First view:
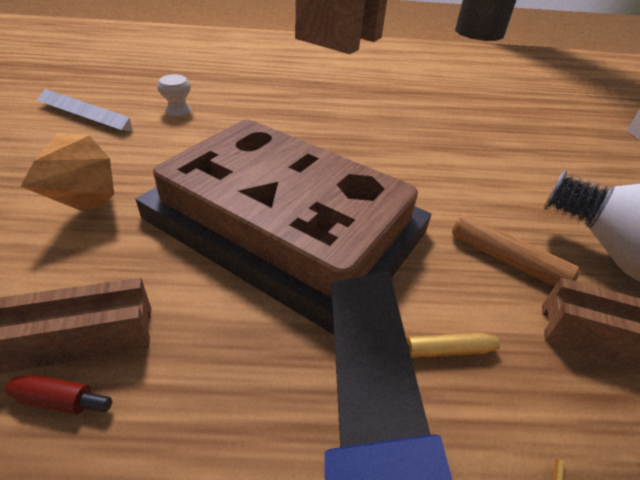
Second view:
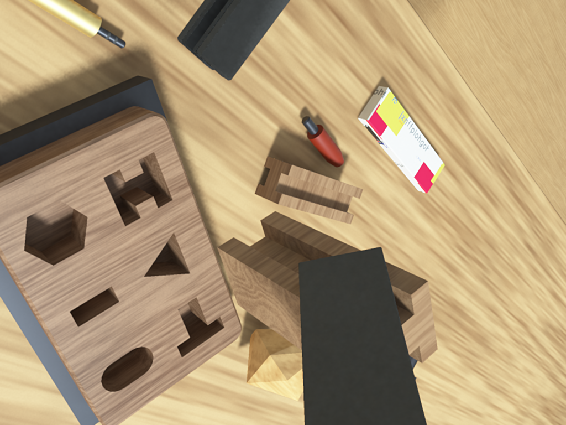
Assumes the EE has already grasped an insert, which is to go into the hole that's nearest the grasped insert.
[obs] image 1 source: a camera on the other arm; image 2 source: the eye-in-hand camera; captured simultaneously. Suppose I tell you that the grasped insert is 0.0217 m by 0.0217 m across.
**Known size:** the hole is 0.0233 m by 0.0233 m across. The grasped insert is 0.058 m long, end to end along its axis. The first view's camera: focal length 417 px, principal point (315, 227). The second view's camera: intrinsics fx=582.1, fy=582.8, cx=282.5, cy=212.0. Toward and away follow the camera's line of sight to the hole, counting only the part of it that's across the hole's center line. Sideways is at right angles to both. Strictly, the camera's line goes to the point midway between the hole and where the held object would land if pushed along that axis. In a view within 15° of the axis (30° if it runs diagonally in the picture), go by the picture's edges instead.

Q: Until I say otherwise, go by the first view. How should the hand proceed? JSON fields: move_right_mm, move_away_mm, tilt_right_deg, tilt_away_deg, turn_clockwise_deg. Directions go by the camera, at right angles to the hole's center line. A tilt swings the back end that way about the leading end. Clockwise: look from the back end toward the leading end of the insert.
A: {"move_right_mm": -0.1, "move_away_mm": 0.0, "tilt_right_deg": 0, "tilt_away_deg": 0, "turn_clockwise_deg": 0}
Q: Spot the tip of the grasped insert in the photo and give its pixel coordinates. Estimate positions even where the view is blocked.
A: (339, 38)
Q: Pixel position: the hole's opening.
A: (322, 222)
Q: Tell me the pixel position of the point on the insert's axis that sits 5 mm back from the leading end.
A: (340, 23)
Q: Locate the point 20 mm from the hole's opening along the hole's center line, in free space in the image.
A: (325, 188)
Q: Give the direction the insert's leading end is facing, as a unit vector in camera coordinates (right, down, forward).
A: [-0.05, 0.74, 0.67]
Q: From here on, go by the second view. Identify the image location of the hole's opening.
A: (139, 189)
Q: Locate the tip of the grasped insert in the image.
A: (256, 258)
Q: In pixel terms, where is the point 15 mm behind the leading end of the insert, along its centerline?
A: (286, 275)
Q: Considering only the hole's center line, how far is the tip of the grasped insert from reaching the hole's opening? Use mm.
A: 84.1 mm
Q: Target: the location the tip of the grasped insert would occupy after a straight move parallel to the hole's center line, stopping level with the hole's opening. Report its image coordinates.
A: (139, 189)
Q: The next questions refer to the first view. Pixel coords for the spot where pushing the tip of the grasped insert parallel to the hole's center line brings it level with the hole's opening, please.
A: (323, 222)
